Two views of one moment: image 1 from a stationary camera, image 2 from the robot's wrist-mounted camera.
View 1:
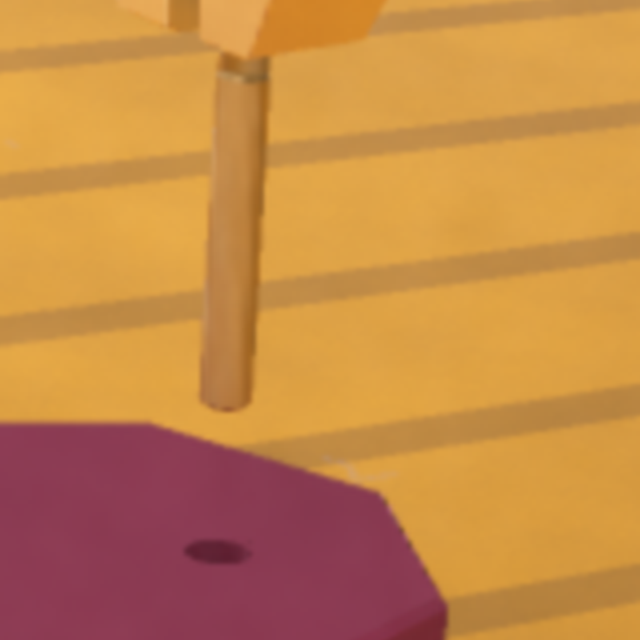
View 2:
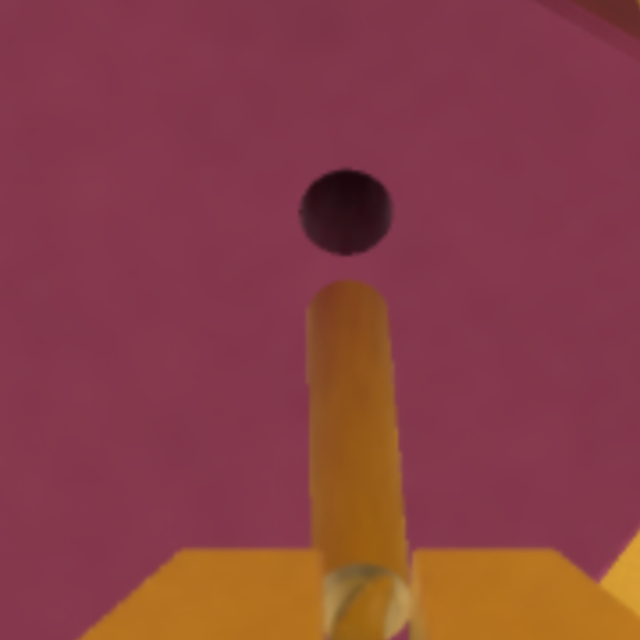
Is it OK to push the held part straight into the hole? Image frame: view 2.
Yes. It's lined up and straight, so push it straight in.
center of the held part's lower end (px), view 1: (225, 403)
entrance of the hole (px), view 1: (217, 552)
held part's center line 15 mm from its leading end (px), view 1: (235, 220)
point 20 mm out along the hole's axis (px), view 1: (233, 311)
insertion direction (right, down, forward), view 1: [-0.12, 0.91, 0.39]
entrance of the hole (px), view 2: (346, 212)
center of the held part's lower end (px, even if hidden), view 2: (347, 312)
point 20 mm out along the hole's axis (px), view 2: (355, 382)
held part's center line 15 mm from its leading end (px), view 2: (354, 462)
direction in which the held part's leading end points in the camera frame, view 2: [0.00, -0.50, 0.87]
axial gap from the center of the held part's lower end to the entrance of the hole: 12.4 mm
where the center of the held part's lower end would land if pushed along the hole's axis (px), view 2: (342, 212)
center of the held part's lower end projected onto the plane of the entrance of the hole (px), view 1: (215, 551)
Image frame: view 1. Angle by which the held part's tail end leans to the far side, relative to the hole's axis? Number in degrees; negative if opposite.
-0.4
